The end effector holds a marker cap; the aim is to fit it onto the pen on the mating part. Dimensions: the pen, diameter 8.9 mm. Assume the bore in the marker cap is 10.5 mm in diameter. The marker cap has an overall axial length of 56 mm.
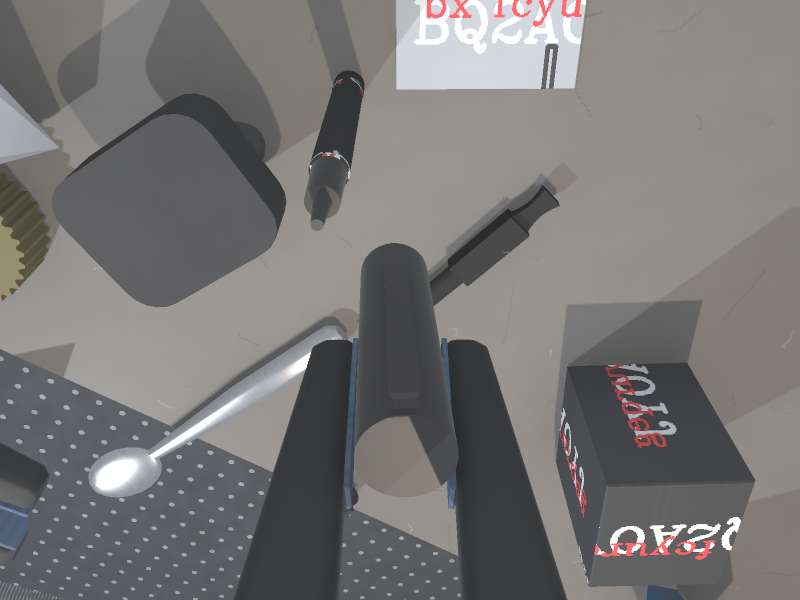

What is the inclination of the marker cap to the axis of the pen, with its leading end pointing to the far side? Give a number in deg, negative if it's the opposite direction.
6
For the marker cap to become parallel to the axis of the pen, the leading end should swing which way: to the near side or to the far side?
Near side
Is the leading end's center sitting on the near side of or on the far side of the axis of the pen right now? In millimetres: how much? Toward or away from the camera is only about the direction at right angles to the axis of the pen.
Far side, 5 mm
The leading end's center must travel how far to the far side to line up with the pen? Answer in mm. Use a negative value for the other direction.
-5
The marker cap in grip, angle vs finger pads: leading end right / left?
Left
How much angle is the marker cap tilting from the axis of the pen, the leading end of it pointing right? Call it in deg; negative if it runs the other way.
-1
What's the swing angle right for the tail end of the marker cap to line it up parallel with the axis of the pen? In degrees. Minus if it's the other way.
-1
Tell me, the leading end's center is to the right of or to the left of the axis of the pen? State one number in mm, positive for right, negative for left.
17
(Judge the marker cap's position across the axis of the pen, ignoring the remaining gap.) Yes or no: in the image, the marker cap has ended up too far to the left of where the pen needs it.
No
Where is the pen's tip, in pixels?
(316, 225)
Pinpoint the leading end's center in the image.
(394, 273)
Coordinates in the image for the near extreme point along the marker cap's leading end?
(398, 242)
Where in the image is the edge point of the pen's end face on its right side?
(323, 225)
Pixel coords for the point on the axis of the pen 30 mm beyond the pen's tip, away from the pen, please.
(298, 304)
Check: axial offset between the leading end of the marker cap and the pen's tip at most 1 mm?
No
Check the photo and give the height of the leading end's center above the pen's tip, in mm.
8 mm
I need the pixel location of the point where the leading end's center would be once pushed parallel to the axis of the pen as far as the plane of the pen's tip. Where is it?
(394, 254)
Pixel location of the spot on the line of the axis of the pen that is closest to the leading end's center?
(312, 243)
